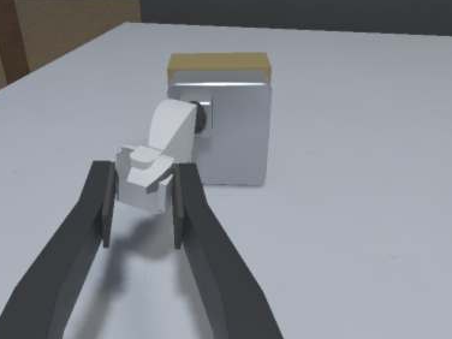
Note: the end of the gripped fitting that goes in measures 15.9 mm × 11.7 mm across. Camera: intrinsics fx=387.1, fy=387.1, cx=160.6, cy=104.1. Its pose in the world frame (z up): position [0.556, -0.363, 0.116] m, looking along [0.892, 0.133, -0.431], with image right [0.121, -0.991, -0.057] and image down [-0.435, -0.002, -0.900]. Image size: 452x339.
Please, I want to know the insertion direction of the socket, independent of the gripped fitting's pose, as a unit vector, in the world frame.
[1.00, 0.00, 0.00]
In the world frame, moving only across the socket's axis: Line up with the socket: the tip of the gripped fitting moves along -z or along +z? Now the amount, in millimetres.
-z, 6.2 mm
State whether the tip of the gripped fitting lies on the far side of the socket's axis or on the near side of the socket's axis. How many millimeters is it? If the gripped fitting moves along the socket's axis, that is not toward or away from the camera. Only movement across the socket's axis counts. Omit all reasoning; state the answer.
Near side, 6.2 mm
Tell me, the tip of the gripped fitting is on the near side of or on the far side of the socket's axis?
Near side
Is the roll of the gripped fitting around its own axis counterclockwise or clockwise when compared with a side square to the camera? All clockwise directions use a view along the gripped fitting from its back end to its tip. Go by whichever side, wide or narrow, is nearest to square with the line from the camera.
Counterclockwise
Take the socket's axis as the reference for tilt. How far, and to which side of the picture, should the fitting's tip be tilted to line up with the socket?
16° to the left
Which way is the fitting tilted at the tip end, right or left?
Right
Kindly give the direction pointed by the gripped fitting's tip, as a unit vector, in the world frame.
[0.96, -0.28, -0.01]
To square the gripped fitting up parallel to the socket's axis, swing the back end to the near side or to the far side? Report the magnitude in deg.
Near side, 1 deg
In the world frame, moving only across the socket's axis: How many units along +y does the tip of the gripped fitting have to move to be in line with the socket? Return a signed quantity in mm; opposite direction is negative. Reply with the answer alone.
-0.1
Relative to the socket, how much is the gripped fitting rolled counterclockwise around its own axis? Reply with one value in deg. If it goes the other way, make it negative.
-6
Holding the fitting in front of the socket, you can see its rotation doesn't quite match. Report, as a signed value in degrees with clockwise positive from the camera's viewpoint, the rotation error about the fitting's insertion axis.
+6 degrees
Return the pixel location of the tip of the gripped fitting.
(194, 112)
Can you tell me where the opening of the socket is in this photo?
(195, 120)
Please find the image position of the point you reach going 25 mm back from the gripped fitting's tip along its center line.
(179, 133)
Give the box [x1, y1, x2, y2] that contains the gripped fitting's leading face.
[185, 101, 204, 124]
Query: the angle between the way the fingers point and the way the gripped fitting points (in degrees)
24 deg
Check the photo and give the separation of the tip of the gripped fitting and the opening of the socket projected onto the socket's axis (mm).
1.9 mm
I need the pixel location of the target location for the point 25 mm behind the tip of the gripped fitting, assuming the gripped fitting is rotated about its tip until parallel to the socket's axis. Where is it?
(192, 134)
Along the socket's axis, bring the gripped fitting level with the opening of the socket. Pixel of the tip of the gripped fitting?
(195, 111)
